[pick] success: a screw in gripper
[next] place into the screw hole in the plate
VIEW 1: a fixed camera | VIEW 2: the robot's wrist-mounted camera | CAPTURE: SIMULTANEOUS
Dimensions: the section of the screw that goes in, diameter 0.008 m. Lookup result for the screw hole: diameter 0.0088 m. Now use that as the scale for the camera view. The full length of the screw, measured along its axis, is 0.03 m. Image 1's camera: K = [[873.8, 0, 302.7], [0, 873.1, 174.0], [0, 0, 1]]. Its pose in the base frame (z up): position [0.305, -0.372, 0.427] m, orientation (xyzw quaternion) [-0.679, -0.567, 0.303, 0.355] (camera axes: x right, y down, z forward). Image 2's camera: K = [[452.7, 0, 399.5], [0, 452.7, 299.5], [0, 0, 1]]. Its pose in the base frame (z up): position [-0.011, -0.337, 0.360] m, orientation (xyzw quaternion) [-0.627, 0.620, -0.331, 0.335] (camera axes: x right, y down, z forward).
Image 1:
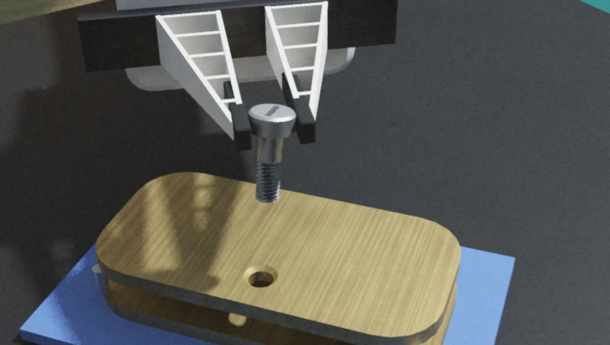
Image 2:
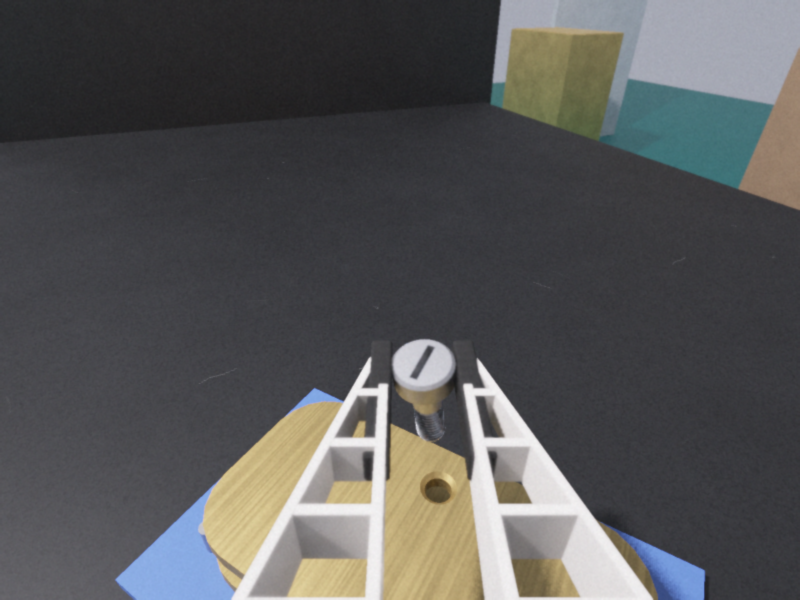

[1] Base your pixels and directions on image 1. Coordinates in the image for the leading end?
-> (267, 198)
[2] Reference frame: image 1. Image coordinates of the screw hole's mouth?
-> (260, 276)
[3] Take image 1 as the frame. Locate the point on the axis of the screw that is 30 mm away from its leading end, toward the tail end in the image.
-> (272, 112)
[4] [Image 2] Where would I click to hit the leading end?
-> (431, 429)
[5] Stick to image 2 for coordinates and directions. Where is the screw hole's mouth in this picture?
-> (438, 487)
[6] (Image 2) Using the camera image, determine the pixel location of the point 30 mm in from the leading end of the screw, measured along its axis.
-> (422, 363)
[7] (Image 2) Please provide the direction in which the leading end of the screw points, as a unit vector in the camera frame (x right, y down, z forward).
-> [0.11, 0.72, 0.69]
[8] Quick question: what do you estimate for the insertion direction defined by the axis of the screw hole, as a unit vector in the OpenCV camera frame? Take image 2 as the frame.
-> [0.00, 0.83, 0.56]
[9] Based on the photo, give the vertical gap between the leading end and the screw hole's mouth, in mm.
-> 30.7 mm
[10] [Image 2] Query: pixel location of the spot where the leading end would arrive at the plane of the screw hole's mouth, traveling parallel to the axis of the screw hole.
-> (427, 494)
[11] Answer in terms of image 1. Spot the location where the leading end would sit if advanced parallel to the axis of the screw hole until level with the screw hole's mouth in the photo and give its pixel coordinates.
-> (269, 269)
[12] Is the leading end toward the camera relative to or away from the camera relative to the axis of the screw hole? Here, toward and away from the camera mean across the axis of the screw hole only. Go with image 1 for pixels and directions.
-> Away
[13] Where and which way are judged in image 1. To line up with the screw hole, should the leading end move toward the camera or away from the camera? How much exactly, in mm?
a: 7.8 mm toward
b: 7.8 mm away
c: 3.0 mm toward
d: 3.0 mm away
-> c
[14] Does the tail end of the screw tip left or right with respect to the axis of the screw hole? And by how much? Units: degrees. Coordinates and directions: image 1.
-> Right, 5 degrees
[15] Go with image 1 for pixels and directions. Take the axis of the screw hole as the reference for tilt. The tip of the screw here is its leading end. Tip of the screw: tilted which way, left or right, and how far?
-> 5° to the left
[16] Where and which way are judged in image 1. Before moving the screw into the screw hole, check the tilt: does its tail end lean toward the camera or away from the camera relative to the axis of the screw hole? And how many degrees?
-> Away, 11 degrees
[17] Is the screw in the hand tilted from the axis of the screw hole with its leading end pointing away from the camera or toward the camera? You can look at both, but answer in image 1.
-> Toward
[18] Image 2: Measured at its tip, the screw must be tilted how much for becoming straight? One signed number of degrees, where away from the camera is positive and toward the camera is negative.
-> -11°
